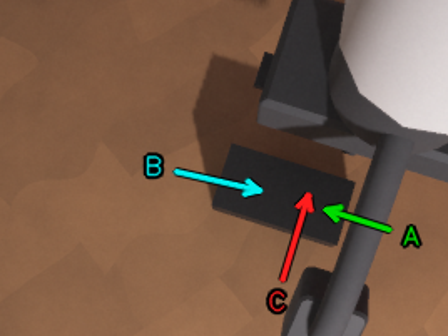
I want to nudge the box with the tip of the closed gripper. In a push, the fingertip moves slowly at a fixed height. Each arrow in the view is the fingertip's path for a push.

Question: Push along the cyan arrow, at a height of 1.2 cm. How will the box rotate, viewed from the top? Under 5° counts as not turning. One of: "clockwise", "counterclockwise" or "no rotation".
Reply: no rotation
